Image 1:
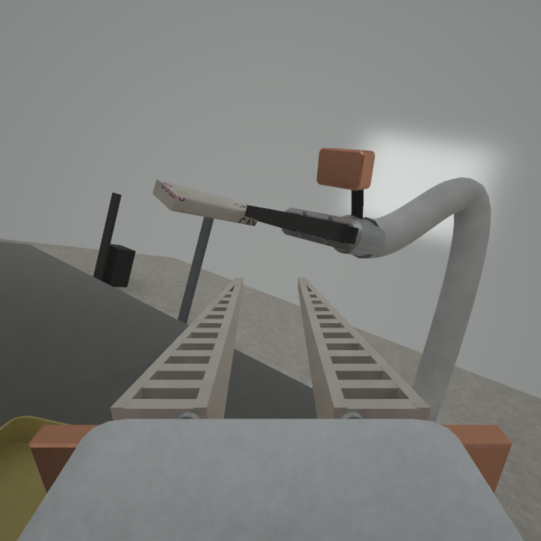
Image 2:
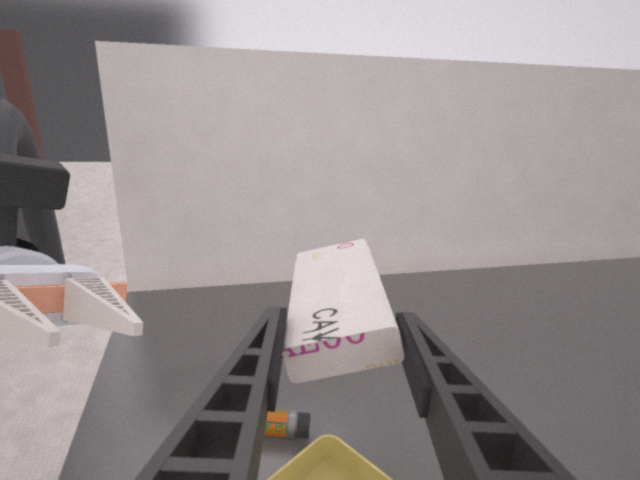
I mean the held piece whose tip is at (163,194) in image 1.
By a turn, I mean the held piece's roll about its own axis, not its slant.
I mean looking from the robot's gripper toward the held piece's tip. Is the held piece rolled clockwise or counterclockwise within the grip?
counterclockwise
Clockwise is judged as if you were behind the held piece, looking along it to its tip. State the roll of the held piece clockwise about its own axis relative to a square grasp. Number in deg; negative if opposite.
-16
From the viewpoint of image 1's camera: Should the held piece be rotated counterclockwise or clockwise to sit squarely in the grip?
counterclockwise
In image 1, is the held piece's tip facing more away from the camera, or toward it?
toward
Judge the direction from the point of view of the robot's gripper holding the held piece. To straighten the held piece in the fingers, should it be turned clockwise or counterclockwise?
clockwise
